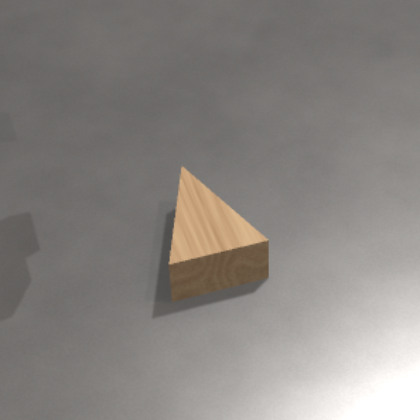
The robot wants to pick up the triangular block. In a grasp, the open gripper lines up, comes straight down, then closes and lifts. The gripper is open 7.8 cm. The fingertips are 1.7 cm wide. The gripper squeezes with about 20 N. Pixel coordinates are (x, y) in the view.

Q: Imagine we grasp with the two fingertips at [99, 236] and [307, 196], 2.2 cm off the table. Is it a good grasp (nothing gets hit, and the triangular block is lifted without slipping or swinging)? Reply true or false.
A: false
